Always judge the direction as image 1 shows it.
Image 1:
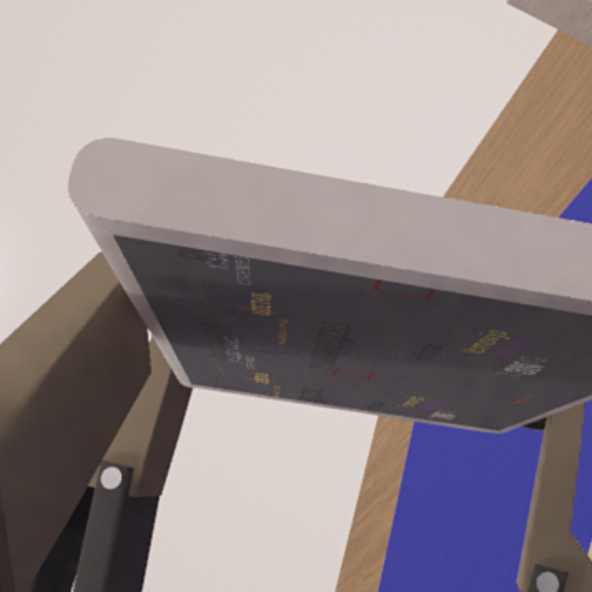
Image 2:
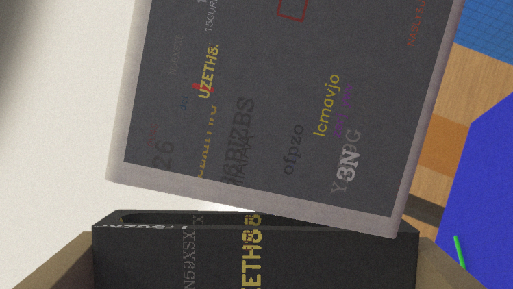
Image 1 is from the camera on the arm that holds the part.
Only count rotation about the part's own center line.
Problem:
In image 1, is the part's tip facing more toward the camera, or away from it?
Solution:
Away

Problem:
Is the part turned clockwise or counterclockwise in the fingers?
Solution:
Clockwise
